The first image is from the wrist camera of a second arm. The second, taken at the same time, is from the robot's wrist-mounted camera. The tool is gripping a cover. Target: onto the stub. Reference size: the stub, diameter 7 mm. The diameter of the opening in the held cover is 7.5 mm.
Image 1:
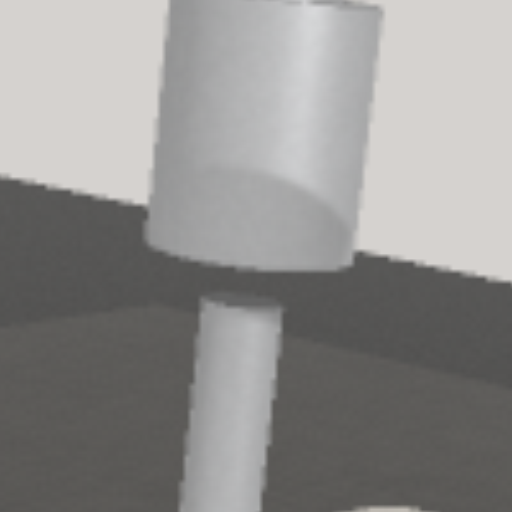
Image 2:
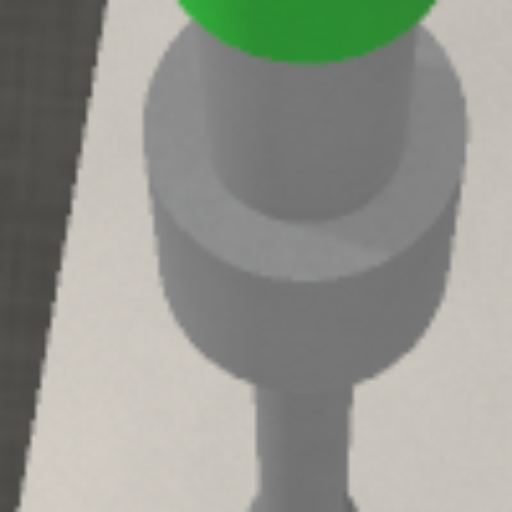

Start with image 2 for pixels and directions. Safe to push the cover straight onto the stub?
Yes. It's lined up and straight, so push it straight on.
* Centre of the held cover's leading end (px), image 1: [249, 252]
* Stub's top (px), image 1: [243, 301]
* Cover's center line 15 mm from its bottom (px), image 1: [268, 77]
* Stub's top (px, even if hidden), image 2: [304, 275]
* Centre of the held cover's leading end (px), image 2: [304, 255]
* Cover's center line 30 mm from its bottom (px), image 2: [305, 69]
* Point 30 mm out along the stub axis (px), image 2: [305, 99]
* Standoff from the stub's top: 4.2 mm
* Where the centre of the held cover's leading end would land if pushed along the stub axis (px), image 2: [304, 277]
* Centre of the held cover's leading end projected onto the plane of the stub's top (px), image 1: [243, 300]

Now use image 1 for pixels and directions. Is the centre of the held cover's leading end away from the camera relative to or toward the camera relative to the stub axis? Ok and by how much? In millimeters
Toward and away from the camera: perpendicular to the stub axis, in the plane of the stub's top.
Away, 0.1 mm
